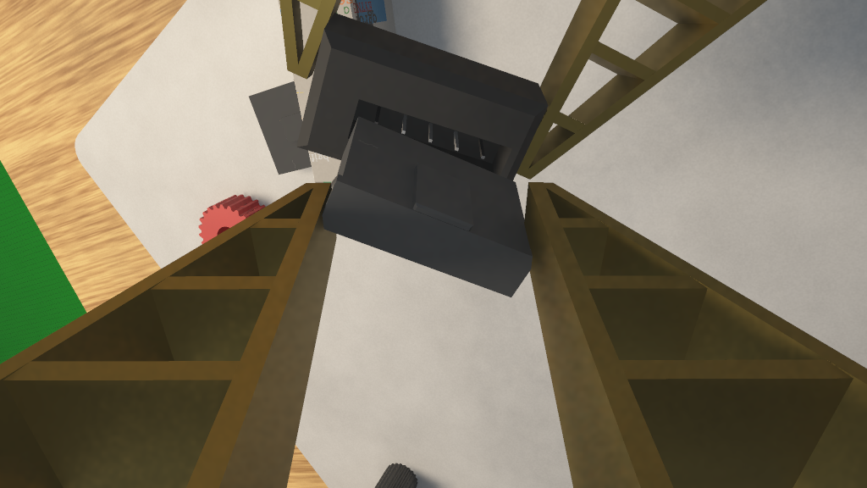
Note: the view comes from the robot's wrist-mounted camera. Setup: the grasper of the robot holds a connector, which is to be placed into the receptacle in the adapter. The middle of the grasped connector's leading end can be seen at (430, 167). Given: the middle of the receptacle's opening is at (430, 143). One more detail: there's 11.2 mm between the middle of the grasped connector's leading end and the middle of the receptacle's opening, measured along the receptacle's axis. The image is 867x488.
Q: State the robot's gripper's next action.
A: Roll the connector 6° anticlockwise, as seen from its back end. Then slide it straight in.
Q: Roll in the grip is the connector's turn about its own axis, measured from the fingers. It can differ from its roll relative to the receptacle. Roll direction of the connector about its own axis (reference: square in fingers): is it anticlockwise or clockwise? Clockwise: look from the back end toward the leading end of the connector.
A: clockwise
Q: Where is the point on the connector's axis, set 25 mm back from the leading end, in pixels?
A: (429, 240)
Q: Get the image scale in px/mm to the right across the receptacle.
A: 4.8
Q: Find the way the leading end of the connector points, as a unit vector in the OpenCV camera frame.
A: [0.00, -0.57, 0.82]
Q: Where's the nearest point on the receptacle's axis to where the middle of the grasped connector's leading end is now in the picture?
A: (430, 167)
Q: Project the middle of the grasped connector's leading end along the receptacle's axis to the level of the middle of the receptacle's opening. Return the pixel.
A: (430, 143)
